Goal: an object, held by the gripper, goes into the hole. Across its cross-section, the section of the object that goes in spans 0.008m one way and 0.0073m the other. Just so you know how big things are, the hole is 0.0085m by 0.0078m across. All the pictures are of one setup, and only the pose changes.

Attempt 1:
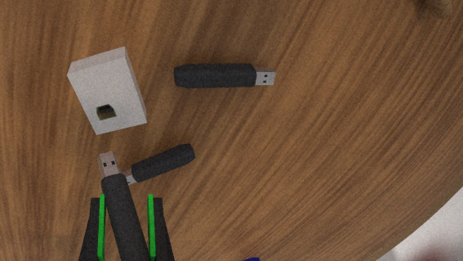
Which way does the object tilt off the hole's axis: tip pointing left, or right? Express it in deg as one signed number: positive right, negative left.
-17

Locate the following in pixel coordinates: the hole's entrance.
(105, 112)

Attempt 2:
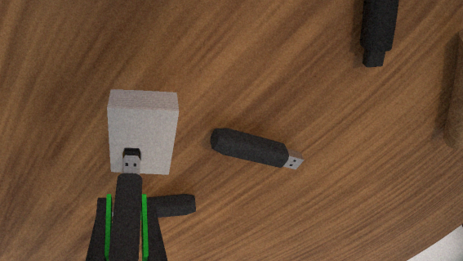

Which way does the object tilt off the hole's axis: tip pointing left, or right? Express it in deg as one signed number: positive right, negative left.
0

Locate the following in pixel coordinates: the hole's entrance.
(131, 154)

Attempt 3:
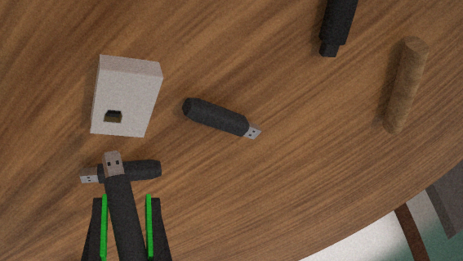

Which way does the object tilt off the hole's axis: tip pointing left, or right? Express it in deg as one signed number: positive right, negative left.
-9

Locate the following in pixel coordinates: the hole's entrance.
(113, 116)

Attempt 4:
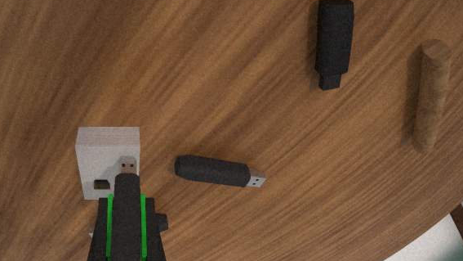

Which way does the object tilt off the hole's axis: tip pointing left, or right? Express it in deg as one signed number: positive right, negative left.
1

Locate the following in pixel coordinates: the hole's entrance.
(101, 184)
